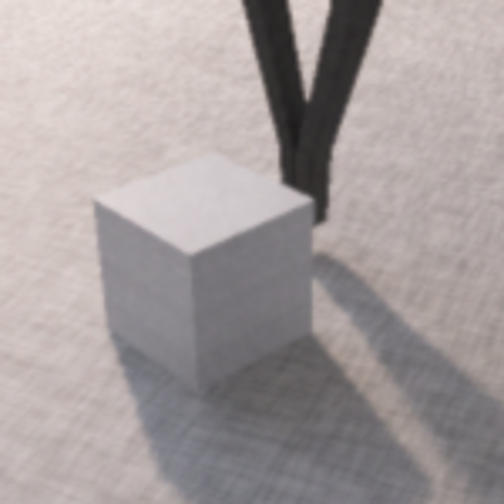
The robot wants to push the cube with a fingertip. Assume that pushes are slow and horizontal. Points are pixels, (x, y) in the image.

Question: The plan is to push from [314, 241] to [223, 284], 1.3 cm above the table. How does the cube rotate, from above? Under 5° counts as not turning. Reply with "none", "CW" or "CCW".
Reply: none

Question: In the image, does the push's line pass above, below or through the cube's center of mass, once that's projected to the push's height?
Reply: Through it

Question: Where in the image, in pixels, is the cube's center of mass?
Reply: [205, 266]

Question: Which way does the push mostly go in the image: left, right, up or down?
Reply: left
